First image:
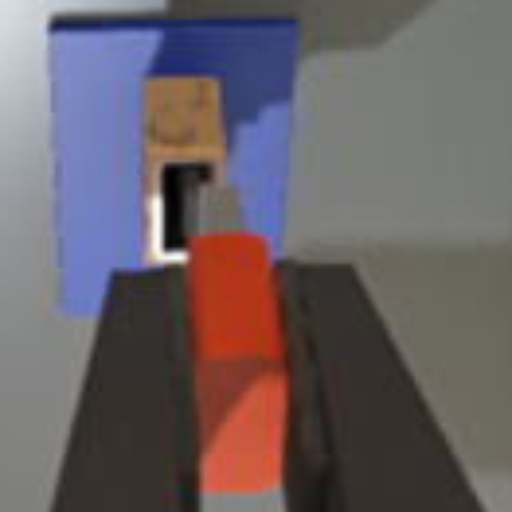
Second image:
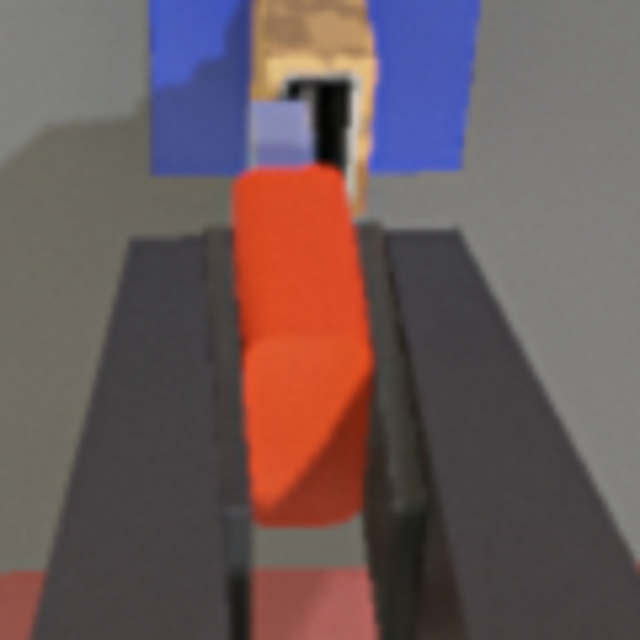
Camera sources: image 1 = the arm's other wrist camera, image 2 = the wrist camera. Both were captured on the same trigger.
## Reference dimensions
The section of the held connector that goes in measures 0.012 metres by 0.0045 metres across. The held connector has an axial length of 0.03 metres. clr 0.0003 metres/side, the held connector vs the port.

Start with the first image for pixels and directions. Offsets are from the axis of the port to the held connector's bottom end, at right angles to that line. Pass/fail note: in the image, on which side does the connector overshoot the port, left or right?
Right
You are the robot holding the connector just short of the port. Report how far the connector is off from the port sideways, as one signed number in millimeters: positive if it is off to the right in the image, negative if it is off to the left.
+3 mm
